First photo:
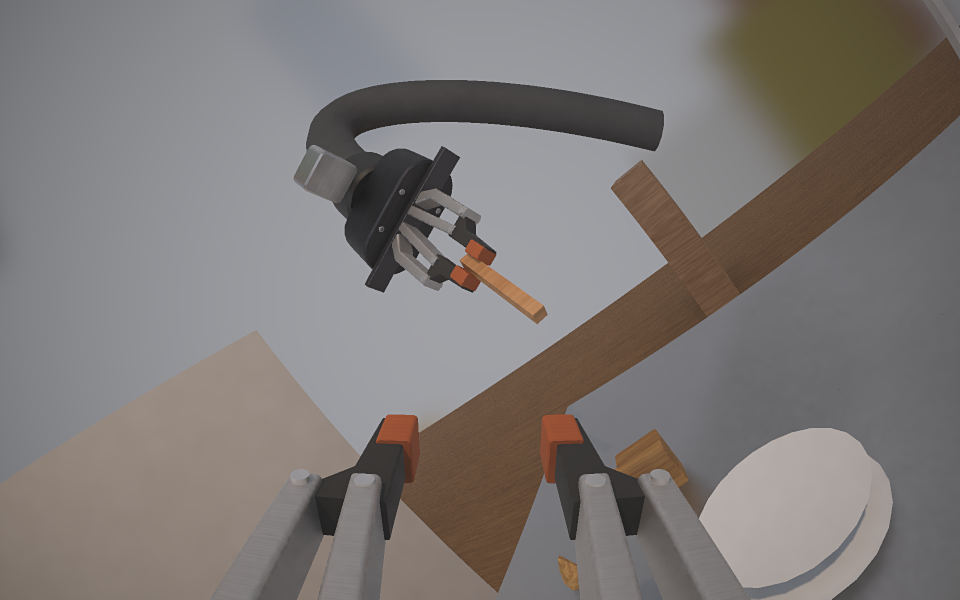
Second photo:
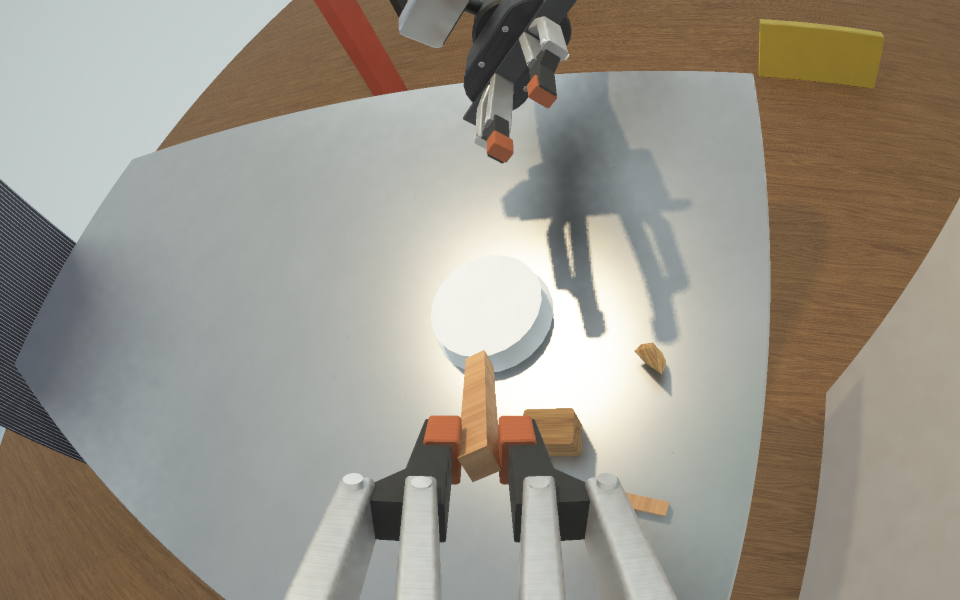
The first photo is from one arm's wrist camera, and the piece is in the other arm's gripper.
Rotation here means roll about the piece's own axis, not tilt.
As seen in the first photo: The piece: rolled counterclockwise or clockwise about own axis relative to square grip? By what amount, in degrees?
clockwise, 27°
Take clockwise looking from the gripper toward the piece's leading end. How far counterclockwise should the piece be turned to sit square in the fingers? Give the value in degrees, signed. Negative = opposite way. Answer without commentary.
-27
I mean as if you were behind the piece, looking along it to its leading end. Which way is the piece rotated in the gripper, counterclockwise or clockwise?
counterclockwise
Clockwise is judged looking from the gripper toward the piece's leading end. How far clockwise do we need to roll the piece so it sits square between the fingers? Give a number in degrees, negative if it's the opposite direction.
+27
